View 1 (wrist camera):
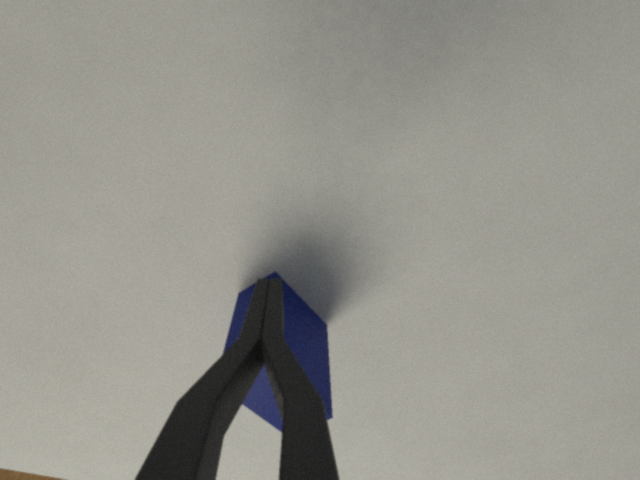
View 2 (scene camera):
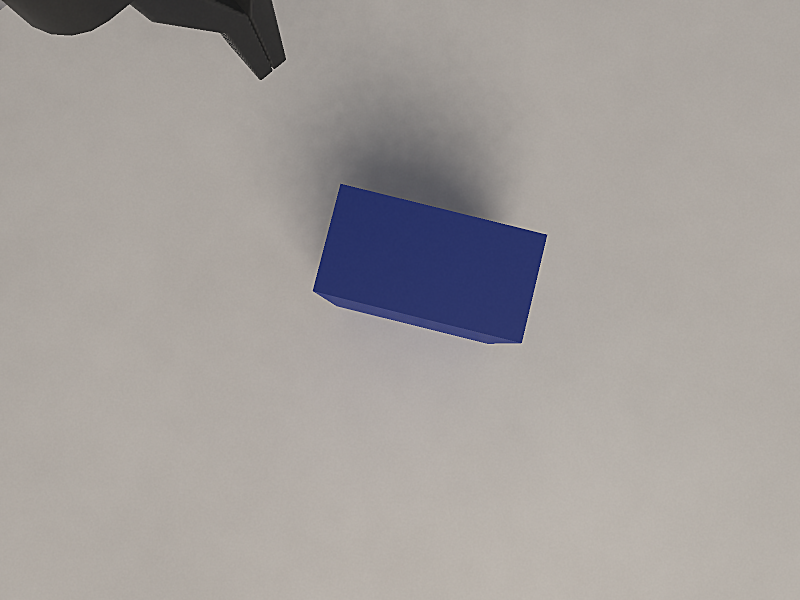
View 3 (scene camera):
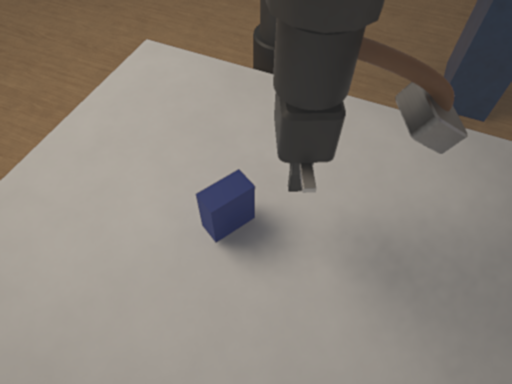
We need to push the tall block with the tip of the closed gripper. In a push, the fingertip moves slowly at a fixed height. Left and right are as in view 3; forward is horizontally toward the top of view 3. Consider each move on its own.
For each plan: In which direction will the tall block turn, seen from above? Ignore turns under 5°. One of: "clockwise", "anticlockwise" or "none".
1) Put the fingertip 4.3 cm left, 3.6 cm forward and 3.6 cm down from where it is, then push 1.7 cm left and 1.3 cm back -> anticlockwise
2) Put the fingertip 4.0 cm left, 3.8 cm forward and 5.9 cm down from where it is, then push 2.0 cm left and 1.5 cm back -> anticlockwise
